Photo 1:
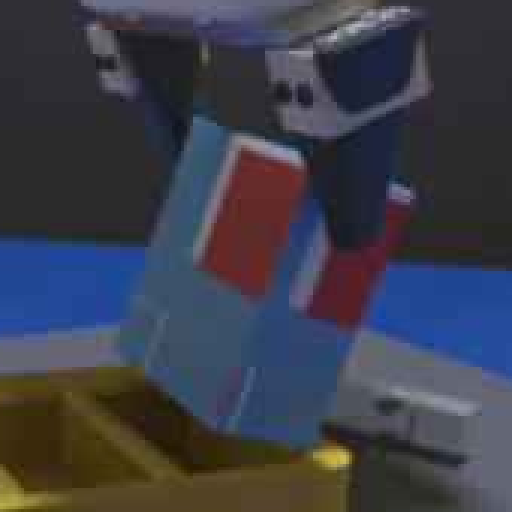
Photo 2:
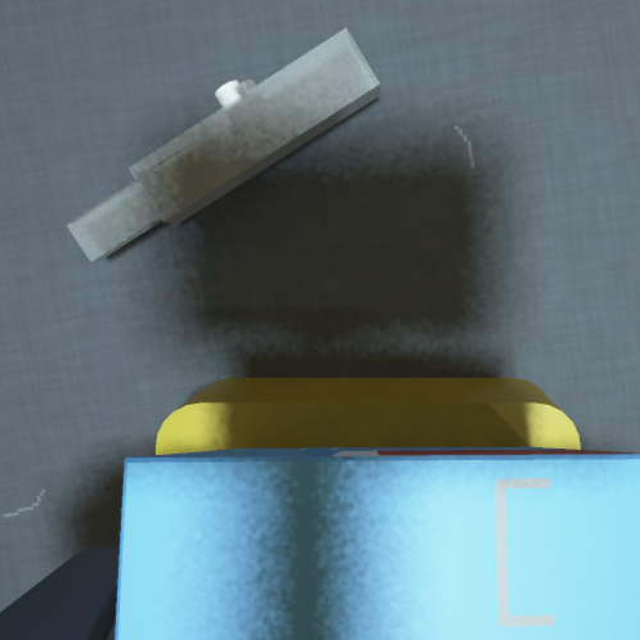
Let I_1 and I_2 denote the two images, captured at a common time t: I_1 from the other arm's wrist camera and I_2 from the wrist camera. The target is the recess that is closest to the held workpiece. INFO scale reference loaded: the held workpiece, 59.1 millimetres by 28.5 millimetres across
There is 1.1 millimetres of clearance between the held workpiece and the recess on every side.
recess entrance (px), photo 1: (191, 420)
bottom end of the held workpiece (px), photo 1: (205, 398)
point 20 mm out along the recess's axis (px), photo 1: (196, 345)
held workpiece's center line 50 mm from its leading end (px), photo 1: (274, 212)
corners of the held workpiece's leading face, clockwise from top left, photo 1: (115, 351), (199, 371), (307, 451), (213, 431)
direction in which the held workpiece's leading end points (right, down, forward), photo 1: [-0.32, 0.92, 0.22]
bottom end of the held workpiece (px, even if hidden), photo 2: (385, 520)
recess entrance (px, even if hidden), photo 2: (392, 531)
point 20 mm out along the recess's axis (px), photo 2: (391, 578)
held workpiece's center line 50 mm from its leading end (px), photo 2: (393, 566)
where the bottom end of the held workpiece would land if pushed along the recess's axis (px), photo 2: (385, 510)
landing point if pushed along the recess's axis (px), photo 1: (204, 417)

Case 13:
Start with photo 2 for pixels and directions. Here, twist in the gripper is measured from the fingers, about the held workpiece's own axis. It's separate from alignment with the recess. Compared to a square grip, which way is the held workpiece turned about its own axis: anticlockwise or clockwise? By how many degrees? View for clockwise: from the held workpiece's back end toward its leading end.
0°

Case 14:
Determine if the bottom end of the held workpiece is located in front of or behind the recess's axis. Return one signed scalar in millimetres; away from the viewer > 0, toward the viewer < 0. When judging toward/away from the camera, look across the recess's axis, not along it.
-4.5

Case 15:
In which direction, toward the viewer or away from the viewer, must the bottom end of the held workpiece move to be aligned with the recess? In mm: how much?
away, 4.5 mm

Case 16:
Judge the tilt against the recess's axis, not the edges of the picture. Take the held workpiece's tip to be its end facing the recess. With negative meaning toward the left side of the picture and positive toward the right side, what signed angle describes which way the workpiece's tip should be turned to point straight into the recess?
+2°

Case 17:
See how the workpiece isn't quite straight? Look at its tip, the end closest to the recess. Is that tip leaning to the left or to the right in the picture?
Left

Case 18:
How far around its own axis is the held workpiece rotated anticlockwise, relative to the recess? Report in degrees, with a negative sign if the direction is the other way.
0

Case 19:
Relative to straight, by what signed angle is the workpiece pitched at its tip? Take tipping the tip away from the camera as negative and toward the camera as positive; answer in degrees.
-16°

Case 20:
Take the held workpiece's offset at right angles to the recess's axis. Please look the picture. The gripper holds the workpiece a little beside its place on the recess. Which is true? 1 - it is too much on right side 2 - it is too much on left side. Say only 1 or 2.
2

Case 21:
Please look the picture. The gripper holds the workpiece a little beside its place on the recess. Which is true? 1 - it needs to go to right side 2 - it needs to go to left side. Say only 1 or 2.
1

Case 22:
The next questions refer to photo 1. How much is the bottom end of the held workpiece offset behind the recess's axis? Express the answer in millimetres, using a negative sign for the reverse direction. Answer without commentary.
3.4

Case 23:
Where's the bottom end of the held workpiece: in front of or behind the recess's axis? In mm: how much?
behind, 3.4 mm
